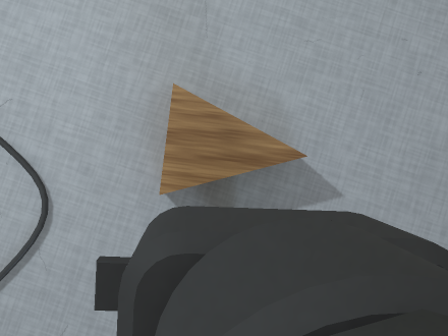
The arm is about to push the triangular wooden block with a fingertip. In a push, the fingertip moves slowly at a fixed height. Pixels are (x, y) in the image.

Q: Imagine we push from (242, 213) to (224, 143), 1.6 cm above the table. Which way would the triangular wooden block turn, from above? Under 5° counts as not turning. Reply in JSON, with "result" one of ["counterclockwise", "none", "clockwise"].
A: {"result": "counterclockwise"}
